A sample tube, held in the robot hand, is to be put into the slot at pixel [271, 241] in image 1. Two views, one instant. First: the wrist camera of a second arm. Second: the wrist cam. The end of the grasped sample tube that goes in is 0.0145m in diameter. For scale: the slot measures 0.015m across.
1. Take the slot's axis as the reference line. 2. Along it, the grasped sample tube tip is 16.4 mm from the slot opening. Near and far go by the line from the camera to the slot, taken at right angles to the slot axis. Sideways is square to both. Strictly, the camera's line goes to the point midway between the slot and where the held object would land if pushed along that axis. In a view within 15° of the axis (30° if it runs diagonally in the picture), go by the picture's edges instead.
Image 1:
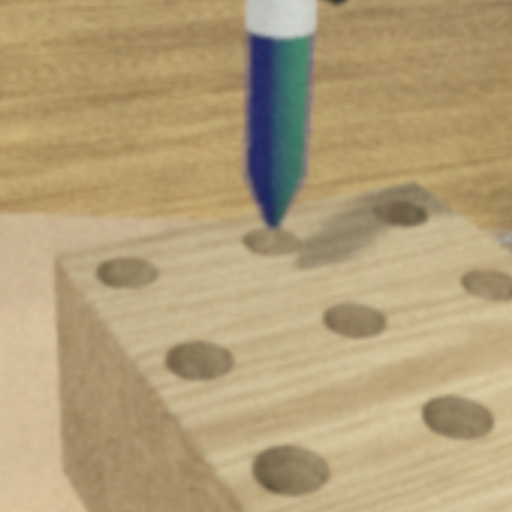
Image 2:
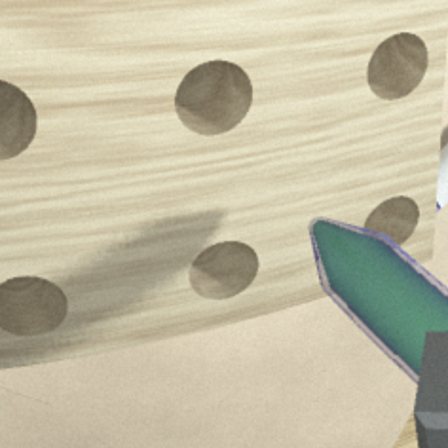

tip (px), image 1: (272, 227)
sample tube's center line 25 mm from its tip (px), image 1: (276, 125)
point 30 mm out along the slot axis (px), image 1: (279, 132)
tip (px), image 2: (317, 224)
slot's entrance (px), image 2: (224, 271)
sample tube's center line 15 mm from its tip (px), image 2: (364, 272)
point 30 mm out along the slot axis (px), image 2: (300, 365)
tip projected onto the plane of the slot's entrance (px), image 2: (274, 180)
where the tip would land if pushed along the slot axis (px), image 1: (268, 288)
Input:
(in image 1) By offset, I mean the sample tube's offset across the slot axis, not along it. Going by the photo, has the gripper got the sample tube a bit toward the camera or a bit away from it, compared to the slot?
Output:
A bit toward the camera, 23 mm.
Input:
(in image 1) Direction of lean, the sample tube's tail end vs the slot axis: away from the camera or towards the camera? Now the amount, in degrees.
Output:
2° away
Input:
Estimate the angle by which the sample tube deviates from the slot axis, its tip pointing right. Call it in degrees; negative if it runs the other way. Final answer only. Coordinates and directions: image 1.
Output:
+2
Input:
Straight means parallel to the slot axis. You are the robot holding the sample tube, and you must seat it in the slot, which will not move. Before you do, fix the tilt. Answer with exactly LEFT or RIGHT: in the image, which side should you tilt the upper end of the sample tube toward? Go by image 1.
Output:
RIGHT
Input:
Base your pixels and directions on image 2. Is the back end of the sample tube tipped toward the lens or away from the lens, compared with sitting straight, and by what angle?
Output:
Away from the lens, 2°
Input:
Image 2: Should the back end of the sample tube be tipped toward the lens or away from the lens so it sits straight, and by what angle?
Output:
Toward the lens, 2°
